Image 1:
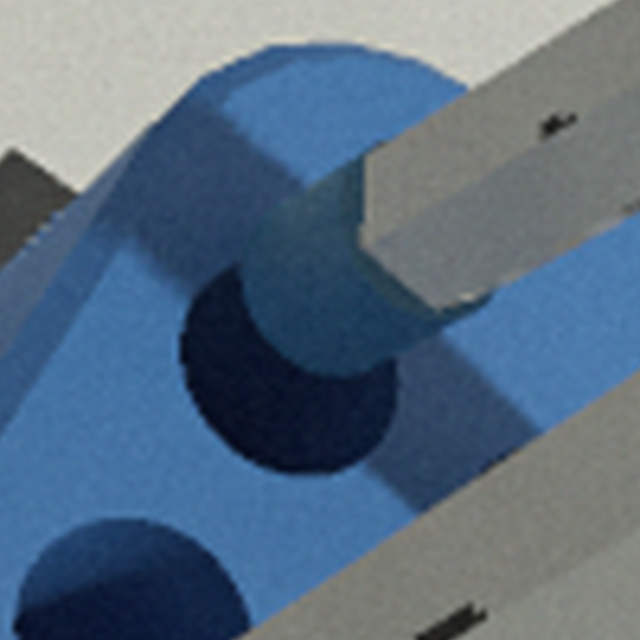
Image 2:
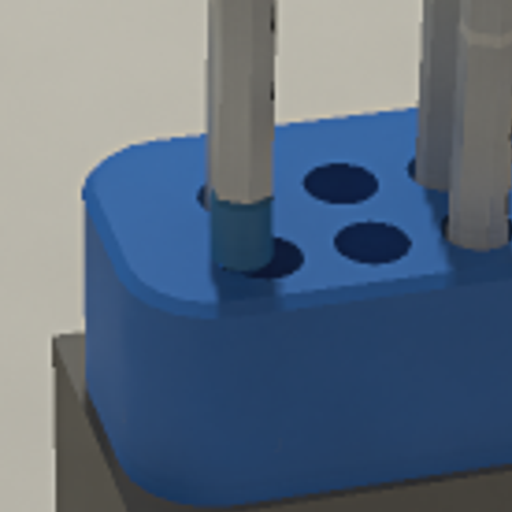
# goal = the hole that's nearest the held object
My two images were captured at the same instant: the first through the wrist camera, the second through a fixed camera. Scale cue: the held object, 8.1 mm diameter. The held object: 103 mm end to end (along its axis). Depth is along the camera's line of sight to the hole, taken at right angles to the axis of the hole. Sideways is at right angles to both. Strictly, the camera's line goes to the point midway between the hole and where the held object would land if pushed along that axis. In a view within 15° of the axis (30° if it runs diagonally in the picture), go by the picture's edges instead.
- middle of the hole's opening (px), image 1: (291, 366)
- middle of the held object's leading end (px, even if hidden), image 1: (315, 293)
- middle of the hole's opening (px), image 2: (265, 257)
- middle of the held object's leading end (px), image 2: (240, 261)
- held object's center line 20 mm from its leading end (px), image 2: (243, 120)
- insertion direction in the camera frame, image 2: [-0.06, 0.73, 0.68]
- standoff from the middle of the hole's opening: 0.4 mm
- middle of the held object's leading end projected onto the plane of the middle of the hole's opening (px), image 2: (240, 264)
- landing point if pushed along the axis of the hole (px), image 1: (311, 296)

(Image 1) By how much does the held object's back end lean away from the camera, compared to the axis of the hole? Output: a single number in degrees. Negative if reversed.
0

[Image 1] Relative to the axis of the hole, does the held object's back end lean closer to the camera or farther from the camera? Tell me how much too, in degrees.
0°

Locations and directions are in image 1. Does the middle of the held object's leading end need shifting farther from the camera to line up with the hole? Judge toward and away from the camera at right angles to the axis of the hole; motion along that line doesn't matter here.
no

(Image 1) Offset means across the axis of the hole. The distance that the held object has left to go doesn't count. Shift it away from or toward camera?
Toward

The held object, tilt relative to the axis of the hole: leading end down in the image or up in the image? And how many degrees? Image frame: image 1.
5° up

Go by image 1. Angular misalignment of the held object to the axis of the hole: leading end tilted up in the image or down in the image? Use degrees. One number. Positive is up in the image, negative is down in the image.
5

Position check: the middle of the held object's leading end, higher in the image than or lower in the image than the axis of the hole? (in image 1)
higher
